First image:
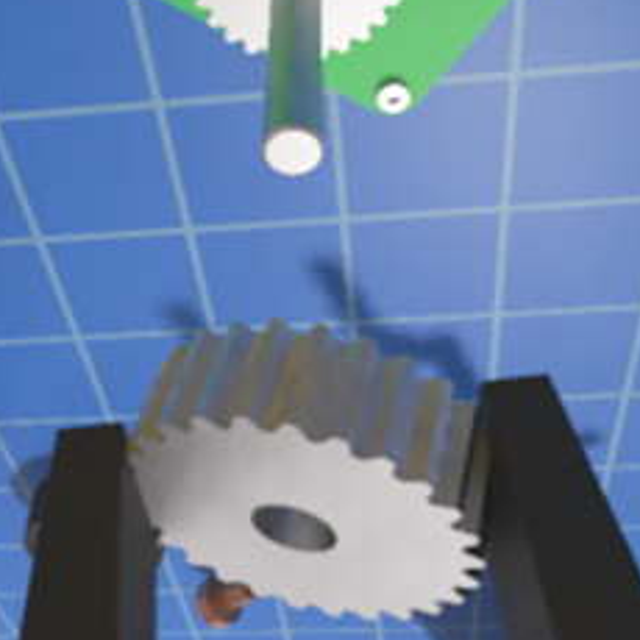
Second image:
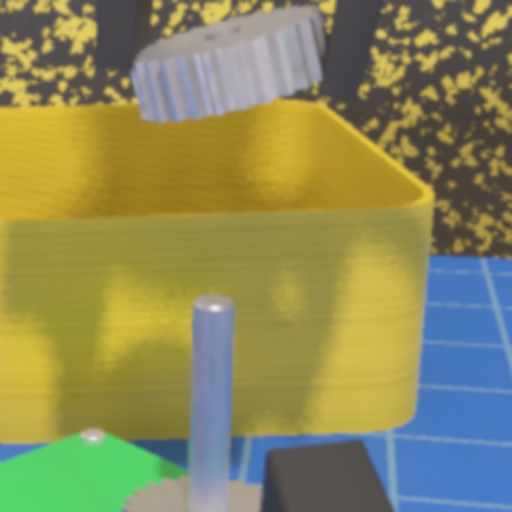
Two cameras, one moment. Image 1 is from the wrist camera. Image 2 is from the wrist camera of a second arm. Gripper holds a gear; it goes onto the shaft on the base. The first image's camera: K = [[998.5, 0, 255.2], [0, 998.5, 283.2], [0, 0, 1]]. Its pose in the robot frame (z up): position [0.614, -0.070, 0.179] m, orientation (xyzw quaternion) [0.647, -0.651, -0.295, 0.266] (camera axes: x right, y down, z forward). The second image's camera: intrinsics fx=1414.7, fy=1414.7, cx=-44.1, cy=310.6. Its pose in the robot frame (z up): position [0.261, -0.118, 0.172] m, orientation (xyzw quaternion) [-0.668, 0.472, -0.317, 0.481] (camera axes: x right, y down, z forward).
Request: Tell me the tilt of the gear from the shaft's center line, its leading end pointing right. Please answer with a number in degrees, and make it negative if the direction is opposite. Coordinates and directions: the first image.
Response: 14
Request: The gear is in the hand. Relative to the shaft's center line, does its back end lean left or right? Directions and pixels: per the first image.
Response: Left
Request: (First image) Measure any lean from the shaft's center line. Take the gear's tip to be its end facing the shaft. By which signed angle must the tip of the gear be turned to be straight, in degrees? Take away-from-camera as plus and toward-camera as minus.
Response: +2°
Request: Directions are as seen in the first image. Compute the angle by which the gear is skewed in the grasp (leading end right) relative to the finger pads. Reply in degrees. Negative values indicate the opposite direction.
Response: 21
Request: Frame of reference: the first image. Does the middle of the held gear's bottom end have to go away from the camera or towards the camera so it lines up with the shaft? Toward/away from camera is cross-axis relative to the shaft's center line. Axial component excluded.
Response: Towards
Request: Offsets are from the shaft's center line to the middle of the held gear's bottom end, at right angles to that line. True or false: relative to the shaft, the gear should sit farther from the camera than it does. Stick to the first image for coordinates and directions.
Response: False
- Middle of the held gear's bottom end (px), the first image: (321, 434)
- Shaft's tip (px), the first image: (293, 152)
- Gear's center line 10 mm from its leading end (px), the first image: (296, 517)
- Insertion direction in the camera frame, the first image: [0.04, -0.73, 0.68]
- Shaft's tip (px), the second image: (214, 300)
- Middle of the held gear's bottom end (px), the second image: (236, 91)
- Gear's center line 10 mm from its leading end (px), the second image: (224, 40)
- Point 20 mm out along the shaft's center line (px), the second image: (217, 204)
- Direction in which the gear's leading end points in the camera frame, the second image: [0.28, 0.92, 0.27]
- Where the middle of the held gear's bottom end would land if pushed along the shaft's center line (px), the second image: (228, 306)
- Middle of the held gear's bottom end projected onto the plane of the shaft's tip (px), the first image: (318, 168)
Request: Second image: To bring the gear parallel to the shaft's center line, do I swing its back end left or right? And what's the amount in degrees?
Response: Right, 15°
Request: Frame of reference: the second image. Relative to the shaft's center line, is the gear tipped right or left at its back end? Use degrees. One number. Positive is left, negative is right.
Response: 15
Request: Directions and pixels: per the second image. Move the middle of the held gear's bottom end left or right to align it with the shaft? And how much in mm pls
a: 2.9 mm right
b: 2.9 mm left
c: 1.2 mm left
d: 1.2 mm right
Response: b
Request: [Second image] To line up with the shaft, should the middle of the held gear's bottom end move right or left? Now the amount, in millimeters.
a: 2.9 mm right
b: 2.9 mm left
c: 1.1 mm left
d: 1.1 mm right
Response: b
